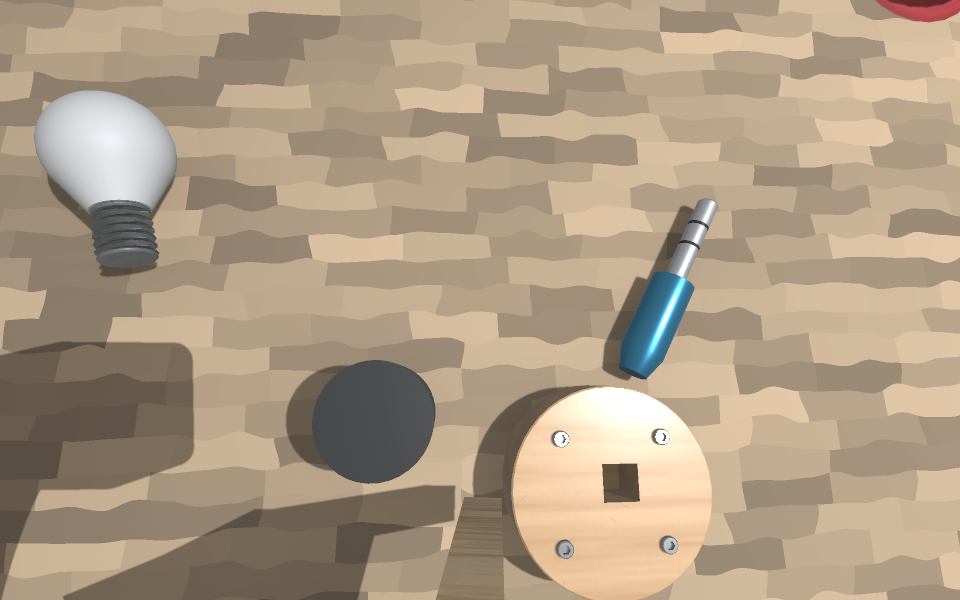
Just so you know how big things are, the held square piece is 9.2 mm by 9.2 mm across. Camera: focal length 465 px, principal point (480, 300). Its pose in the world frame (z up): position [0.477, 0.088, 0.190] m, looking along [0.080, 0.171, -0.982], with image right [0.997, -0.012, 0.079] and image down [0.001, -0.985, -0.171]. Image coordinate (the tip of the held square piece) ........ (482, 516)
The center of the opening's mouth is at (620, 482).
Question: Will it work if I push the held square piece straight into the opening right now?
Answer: Not yet. Swing the held square piece's back end 7° right, pivoting on its leading end. Twist it 2° counterclockwise, as seen from its back end. Move the held square piece 36.3 mm right and 6.8 mm up in the image. Then push it straight in.
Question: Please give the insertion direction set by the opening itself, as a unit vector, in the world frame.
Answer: [0.00, 0.00, -1.00]
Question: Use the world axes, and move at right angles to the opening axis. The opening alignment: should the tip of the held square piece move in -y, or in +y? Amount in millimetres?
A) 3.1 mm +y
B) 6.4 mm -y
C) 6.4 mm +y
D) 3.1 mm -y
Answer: C
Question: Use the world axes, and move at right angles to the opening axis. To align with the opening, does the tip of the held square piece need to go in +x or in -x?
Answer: +x
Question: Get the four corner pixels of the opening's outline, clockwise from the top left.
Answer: (602, 464), (637, 463), (639, 501), (604, 502)
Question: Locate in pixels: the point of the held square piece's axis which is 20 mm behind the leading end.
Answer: (479, 546)
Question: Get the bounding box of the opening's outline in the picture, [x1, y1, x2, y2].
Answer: [602, 463, 639, 502]
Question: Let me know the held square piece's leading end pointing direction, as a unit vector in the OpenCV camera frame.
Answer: [0.04, 0.16, 0.99]
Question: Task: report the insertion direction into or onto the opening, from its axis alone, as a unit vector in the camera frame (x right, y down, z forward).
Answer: [-0.08, 0.17, 0.98]
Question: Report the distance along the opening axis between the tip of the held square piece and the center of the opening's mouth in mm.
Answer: 2.4 mm
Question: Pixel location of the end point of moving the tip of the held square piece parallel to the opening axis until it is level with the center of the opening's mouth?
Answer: (481, 513)
